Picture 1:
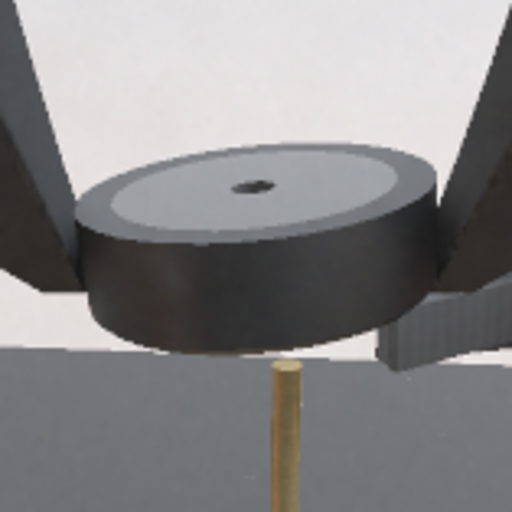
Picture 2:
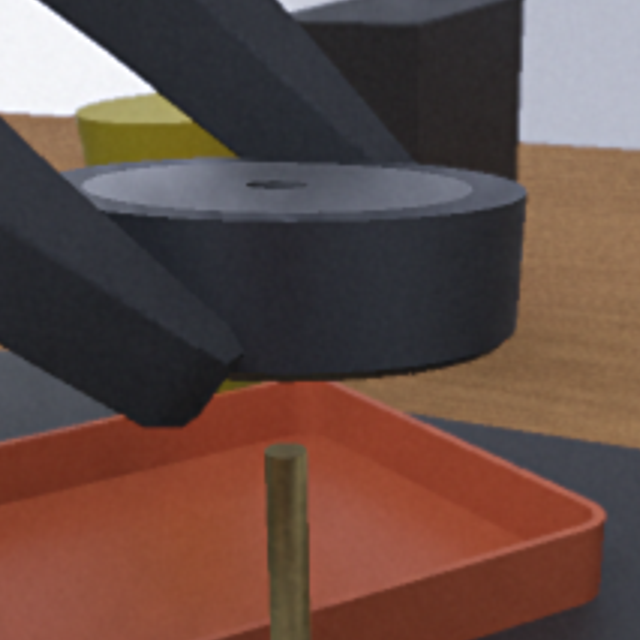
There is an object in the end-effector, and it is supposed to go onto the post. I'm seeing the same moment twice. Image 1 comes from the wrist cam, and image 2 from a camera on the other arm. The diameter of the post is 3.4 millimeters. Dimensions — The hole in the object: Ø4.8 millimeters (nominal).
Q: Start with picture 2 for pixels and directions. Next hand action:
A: Swing the object's back end 3° to the left and 4° toward the viewer, pivoting on its bottom. Move the object 0.6 mm to the right and 3.6 mm toward the viewer. Then guide it straight on.

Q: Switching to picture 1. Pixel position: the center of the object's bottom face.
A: (262, 292)

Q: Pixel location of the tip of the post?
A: (287, 365)

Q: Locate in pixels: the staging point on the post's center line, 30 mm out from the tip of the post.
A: (293, 75)

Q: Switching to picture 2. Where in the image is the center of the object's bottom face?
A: (274, 327)

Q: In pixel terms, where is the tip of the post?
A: (285, 450)

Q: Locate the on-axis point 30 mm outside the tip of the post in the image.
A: (274, 52)

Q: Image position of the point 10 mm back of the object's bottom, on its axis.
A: (276, 196)

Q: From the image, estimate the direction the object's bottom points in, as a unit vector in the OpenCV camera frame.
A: [-0.01, 0.92, 0.39]

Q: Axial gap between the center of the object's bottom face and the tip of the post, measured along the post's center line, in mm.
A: 9.0 mm

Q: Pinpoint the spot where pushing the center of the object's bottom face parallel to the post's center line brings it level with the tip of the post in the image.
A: (277, 434)

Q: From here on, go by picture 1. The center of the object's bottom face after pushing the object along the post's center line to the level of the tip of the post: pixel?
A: (261, 372)
